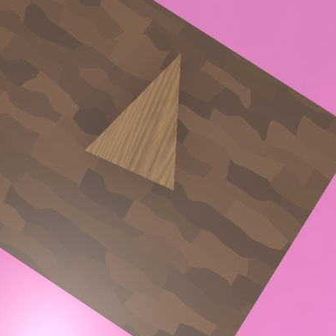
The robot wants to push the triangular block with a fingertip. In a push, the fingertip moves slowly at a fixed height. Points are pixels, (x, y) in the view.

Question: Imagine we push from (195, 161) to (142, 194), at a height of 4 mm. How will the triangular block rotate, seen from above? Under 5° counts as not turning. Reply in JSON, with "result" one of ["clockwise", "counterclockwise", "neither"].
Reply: {"result": "clockwise"}
